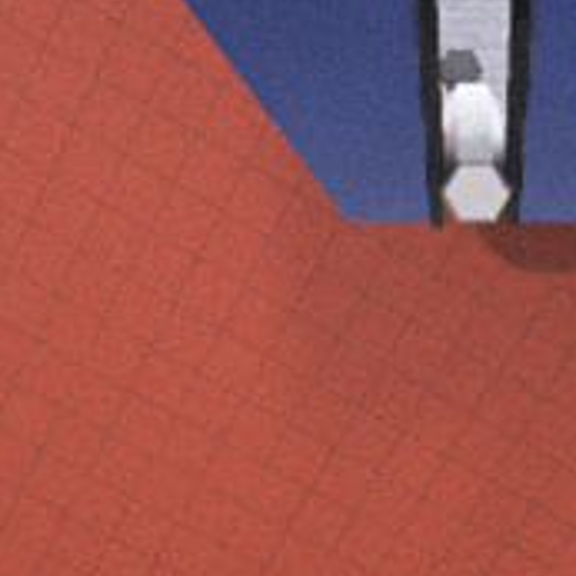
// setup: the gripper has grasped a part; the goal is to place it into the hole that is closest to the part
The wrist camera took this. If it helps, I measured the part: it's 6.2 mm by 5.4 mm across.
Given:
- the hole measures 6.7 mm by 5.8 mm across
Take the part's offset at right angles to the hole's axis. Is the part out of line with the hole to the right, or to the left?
right
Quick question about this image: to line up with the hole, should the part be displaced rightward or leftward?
It should be displaced leftward.
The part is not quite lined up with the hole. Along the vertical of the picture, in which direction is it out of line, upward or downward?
Downward
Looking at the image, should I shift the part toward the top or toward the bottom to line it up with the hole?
Shift it toward the top of the image.
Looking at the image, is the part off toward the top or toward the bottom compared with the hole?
It's off toward the bottom of the image.
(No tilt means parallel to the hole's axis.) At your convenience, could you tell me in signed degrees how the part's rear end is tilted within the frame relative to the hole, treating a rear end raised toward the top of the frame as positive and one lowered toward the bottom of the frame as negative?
-5°
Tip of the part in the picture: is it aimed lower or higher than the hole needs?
higher
